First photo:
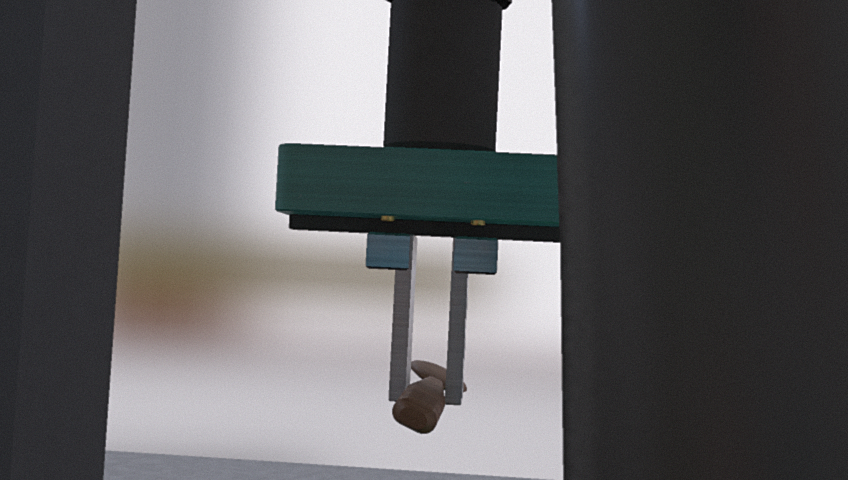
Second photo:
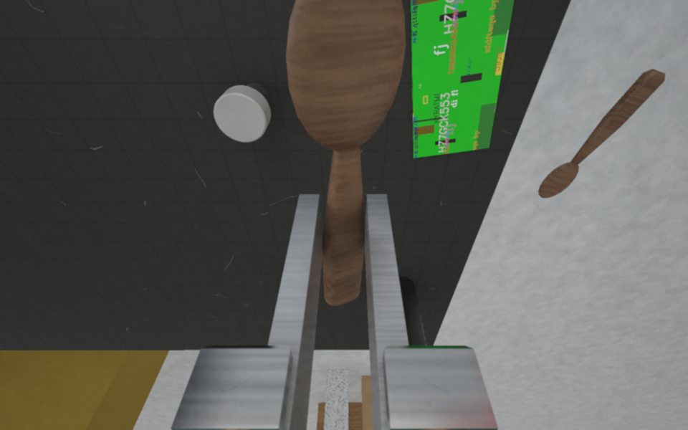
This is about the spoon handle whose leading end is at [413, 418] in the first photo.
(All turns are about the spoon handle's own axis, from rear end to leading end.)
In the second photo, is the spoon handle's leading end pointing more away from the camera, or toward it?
Away

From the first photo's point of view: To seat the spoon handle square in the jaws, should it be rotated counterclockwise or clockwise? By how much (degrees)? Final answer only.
23° counterclockwise

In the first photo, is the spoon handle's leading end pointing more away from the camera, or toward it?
Toward
